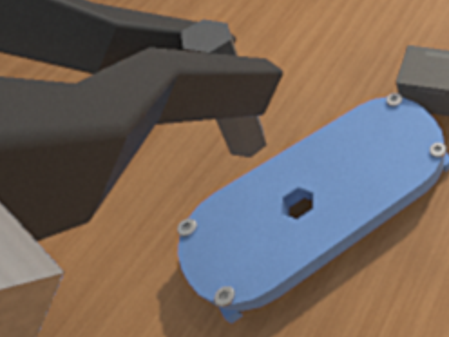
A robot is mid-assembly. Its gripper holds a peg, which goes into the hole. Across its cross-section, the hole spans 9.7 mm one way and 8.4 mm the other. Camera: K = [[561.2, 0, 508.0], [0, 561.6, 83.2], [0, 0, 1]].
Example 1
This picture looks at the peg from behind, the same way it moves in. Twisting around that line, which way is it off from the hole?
Counterclockwise.

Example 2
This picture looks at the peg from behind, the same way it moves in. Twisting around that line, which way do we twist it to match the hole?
Clockwise.

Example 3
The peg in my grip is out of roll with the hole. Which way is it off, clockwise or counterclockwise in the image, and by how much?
Counterclockwise, by 14°.

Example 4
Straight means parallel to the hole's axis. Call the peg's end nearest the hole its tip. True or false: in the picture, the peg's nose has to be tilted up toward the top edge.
True

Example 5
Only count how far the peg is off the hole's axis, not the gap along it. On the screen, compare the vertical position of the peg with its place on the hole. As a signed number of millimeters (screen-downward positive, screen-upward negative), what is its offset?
+3.6 mm

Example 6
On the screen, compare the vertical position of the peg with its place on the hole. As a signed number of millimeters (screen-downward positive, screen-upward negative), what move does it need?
-3.6 mm

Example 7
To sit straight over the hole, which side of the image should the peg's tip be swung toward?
Right
